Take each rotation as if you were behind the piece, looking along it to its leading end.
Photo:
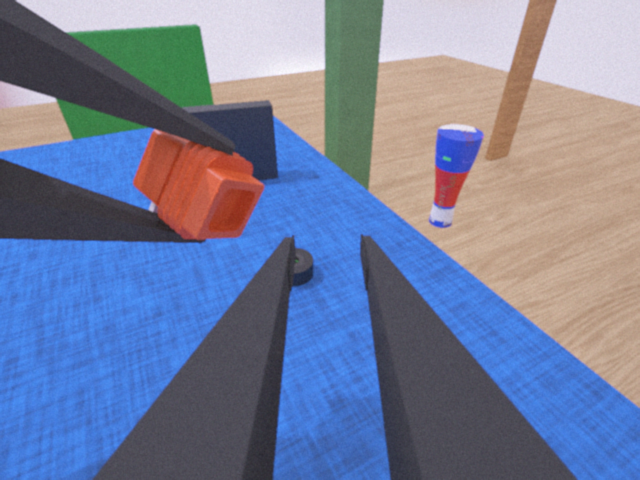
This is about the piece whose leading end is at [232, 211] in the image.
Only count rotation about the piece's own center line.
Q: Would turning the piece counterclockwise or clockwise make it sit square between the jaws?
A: clockwise
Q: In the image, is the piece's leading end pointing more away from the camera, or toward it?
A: toward
